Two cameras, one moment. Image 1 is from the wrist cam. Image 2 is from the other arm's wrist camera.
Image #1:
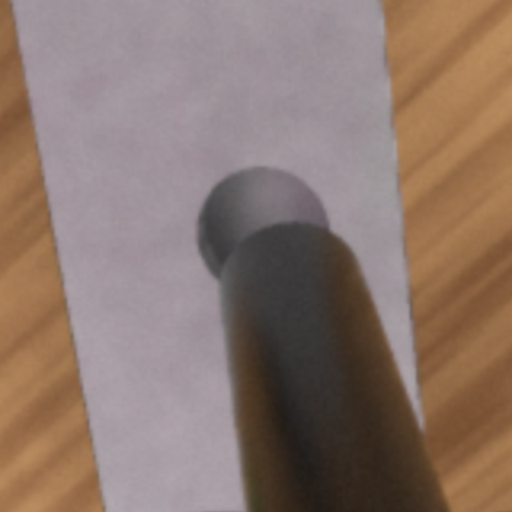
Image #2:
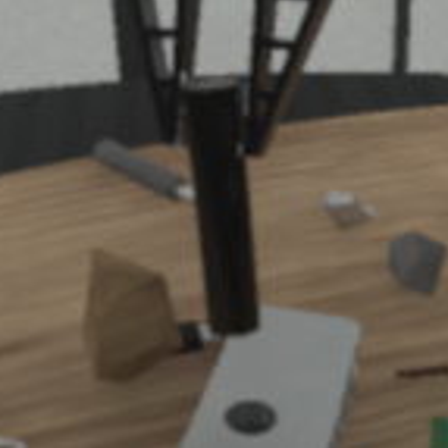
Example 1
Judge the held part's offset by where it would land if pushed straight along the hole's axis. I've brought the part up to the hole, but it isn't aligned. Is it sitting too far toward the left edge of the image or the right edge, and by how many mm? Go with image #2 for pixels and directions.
The left edge, 4.2 mm

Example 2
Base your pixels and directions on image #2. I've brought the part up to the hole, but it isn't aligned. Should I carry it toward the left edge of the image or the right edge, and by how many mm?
The right edge, 4.2 mm

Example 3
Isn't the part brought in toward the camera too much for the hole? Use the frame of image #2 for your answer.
No

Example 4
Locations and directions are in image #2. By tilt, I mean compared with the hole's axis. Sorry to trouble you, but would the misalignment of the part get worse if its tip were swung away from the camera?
No

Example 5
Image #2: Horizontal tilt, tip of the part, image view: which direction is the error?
Right
